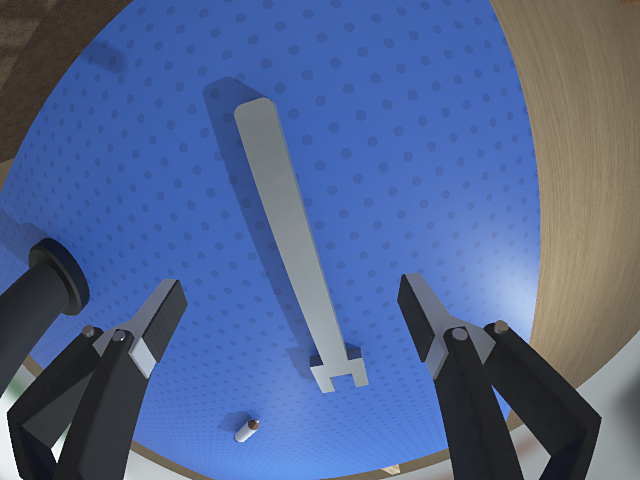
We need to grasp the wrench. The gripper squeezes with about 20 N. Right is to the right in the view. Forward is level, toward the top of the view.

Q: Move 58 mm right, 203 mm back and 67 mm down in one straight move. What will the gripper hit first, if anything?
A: Nothing
